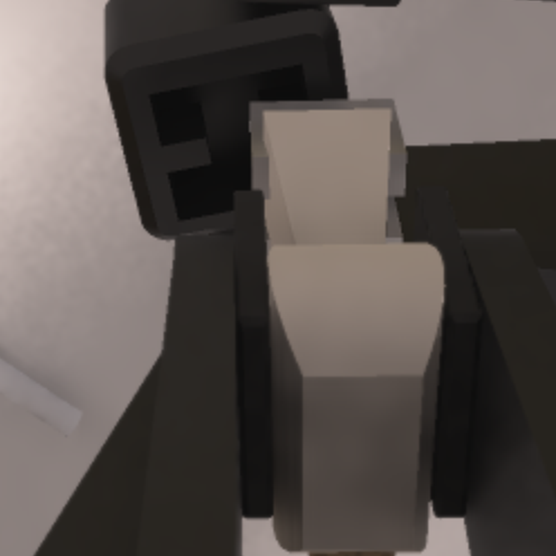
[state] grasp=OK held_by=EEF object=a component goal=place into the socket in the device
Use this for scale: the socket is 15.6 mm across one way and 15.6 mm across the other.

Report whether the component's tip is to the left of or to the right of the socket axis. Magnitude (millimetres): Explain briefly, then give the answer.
Tip at (320, 157), socket at (238, 145)
Gap along the axis ≈ 1.9 mm
Pushed straight in, it lands at (317, 148)
Its miss has a component of 75.8 px to the right
Scale that way ≈ 9.74 px/mm
Offset = 75.8 / 9.74 = 7.8 mm
So: 7.8 mm right

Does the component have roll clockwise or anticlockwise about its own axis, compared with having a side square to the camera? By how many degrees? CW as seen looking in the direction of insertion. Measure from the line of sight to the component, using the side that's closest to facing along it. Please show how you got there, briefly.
Across its tip, its midline runs from (254, 158) to (386, 155)
Square to the camera, that would run from (255, 165) to (386, 149)
So it's rolled about 7° clockwise
So: 7° clockwise

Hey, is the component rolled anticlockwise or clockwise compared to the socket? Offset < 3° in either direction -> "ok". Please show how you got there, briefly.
Across its tip, its midline runs from (254, 158) to (386, 155)
Matched to the socket, that would run from (255, 166) to (386, 147)
So it's rolled about 8° clockwise
So: clockwise

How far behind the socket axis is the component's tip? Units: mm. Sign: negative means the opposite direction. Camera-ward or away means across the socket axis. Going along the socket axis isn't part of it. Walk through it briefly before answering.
Tip at (320, 157), socket at (238, 145)
Gap along the axis ≈ 1.9 mm
Pushed straight in, it lands at (317, 148)
Its miss has a component of 21.7 px away from the viewer
Scale that way ≈ 8.3 px/mm
Offset = 21.7 / 8.3 = 2.6 mm
So: 2.6

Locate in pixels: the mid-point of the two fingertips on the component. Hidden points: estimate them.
(337, 283)

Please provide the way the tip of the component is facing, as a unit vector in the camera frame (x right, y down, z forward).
[0.04, -0.47, 0.88]

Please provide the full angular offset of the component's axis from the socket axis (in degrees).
5
